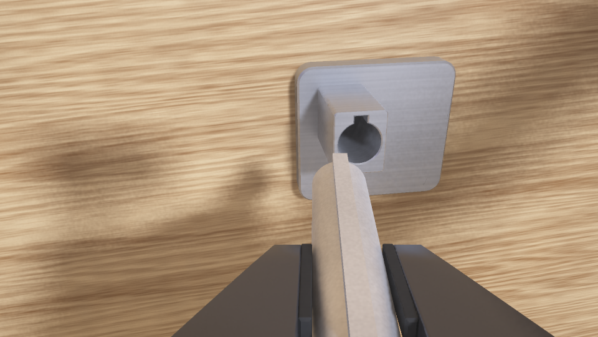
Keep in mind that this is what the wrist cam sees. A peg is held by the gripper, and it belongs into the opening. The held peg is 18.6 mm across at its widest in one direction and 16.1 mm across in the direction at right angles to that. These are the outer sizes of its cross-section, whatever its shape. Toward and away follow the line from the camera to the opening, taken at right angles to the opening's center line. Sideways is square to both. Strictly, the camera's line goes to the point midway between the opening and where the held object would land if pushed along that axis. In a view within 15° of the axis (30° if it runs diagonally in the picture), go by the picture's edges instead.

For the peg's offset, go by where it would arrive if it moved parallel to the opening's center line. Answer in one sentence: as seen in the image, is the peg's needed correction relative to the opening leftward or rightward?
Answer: Its needed correction is rightward.
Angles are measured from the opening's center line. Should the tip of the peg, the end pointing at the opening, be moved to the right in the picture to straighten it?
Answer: No
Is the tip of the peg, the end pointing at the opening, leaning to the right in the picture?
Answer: Yes
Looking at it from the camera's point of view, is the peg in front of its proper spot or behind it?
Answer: front
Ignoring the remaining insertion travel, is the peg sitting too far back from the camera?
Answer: No.
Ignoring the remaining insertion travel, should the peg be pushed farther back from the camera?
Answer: Yes.
